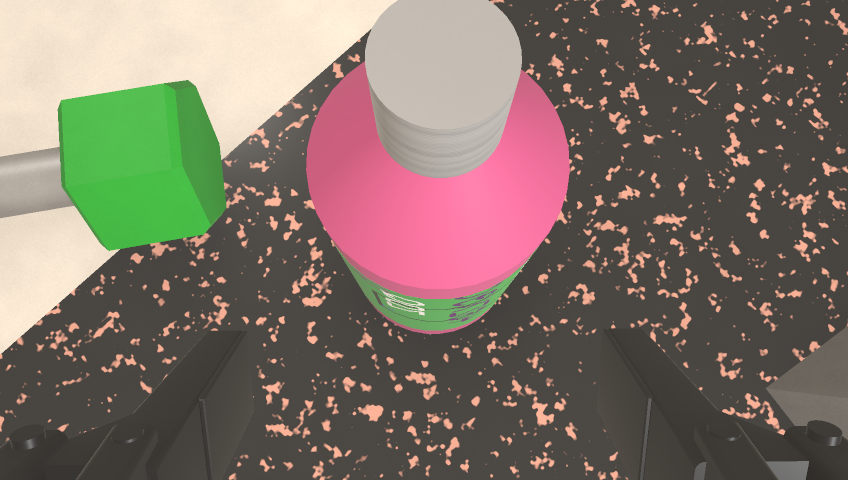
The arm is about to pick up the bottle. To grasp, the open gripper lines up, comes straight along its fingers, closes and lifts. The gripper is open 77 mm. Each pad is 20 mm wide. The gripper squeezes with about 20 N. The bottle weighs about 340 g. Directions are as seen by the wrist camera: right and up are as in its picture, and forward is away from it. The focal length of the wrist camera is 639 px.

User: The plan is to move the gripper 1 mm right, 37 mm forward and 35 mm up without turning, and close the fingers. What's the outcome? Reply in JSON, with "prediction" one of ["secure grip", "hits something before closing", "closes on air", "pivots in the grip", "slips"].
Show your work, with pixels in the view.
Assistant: Open fingertips: (290, 219) and (567, 217)
Their height above the table: 102 mm
Way in: clear.
The fingers overlap it by 34 mm from their tips.
Width at the pads: 66 mm
Once gripped, the pads press on it about 5° from head-on.
Weight: about 340 g
Center of mass: (435, 212)
The pads can hold that.
Answer: {"prediction": "secure grip"}

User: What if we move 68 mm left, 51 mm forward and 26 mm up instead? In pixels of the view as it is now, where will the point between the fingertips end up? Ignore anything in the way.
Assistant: (198, 248)

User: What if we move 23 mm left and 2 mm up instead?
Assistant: (320, 363)
